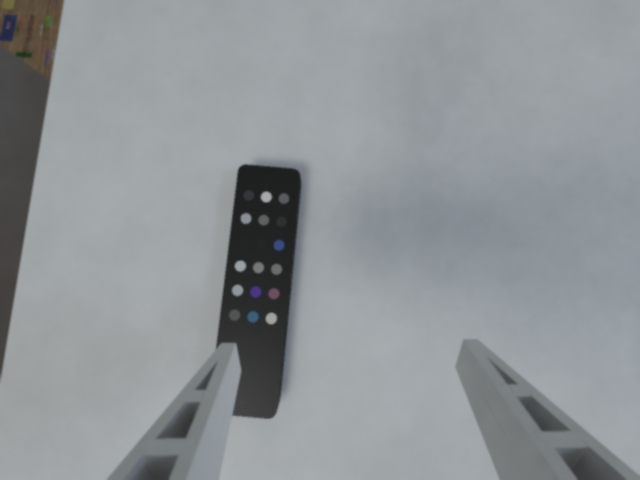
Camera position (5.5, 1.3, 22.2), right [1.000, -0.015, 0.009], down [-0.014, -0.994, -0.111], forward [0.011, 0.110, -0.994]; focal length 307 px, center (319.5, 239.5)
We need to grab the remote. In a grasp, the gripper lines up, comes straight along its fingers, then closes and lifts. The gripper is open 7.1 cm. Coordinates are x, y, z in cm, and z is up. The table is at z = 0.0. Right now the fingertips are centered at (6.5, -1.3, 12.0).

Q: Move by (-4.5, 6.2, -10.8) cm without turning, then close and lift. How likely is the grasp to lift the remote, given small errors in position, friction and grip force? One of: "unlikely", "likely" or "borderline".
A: likely

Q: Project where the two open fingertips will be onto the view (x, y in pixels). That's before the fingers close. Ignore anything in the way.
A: (214, 223) and (317, 222)

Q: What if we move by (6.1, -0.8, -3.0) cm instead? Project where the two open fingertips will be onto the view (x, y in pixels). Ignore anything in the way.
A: (403, 354) and (571, 351)

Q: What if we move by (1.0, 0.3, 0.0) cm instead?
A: (269, 347) and (488, 343)

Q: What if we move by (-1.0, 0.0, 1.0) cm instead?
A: (195, 367) and (441, 363)

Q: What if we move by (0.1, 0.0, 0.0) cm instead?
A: (241, 357) and (462, 353)

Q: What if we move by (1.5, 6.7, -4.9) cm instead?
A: (295, 192) and (435, 191)

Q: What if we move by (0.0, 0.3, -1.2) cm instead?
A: (247, 338) and (443, 335)

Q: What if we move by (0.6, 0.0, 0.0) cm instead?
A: (258, 357) and (478, 353)

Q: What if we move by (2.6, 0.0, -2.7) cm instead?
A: (319, 338) and (492, 335)
